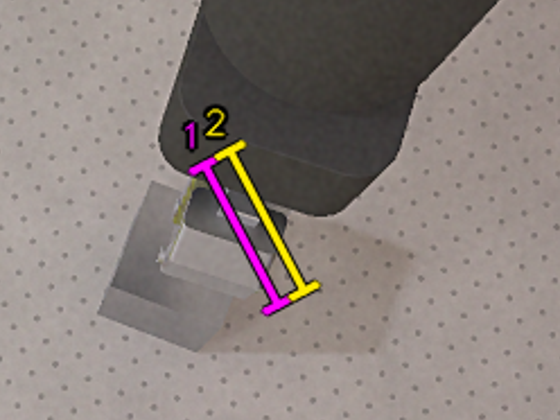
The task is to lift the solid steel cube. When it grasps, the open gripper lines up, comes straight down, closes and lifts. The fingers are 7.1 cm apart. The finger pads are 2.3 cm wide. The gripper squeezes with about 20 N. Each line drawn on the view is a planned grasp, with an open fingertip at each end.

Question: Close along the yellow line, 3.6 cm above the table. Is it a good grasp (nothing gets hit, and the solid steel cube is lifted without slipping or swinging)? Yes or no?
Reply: No
